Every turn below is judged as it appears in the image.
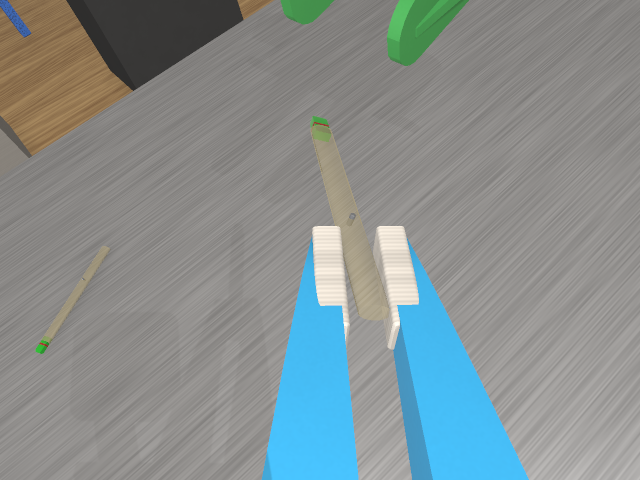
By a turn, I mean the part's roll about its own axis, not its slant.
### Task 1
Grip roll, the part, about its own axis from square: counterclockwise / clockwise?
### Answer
Clockwise
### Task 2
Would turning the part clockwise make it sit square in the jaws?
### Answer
No
